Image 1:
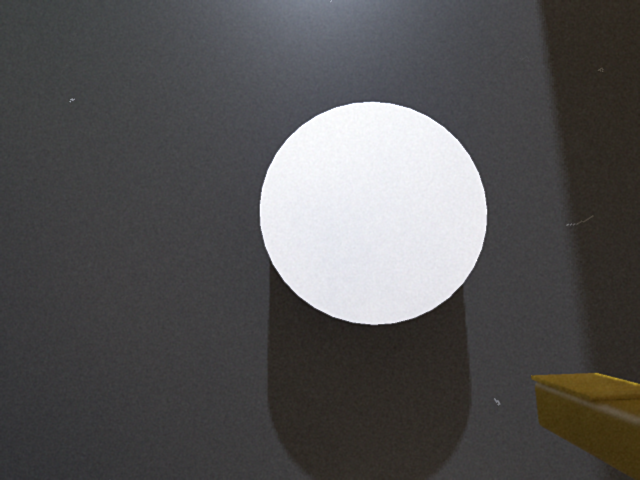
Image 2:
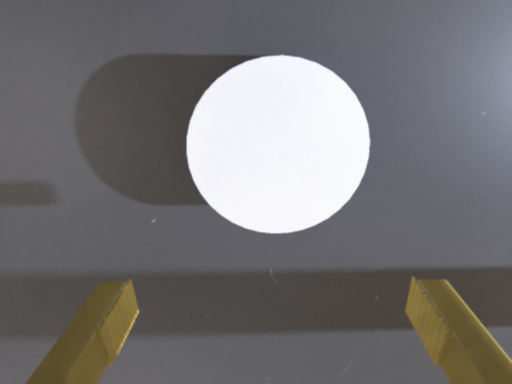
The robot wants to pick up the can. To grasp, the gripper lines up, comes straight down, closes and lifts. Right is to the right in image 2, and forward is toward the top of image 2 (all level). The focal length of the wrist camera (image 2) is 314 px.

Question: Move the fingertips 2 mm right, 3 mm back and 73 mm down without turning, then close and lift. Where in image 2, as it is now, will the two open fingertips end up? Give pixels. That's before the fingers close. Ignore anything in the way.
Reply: [189, 210] and [357, 207]

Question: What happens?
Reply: It slips out as the fingers close.
